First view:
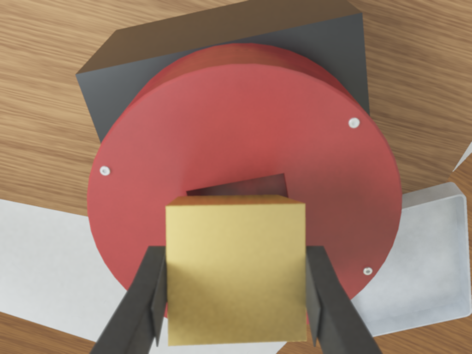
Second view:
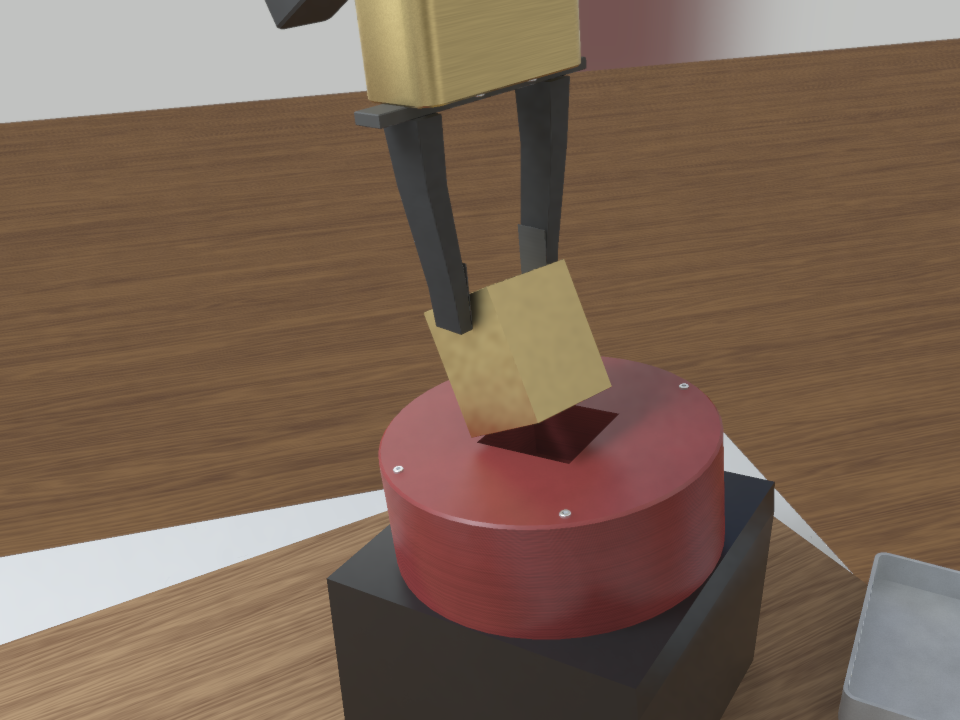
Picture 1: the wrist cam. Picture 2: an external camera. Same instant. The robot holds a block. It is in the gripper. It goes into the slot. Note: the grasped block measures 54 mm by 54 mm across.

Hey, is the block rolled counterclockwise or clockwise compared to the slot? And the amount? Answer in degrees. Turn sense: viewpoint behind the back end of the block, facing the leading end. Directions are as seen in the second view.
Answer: clockwise, 11.8°
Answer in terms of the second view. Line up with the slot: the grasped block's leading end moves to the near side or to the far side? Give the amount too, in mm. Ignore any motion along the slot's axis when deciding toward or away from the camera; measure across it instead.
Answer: far side, 9 mm
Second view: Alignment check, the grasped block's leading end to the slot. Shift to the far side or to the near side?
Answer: far side
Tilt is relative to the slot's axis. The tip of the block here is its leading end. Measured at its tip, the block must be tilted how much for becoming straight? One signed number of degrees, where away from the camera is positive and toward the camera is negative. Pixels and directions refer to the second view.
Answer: +21.5°
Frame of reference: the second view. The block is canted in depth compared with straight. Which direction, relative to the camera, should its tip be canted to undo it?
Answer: Away from the camera
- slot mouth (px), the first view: (244, 223)
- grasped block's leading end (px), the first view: (228, 244)
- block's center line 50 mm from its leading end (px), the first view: (234, 264)
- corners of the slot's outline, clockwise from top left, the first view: (185, 190), (284, 172), (298, 254), (208, 269)
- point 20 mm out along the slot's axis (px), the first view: (244, 244)
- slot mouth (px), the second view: (548, 428)
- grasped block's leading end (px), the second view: (541, 412)
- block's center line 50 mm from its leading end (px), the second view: (506, 320)
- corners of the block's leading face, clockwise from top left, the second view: (471, 438), (543, 403), (611, 386), (538, 423)
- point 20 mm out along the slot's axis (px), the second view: (545, 394)
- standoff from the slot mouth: 14 mm
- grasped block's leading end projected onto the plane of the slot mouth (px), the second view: (543, 437)
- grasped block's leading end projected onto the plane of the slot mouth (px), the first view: (229, 230)
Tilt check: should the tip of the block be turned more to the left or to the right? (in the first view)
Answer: right
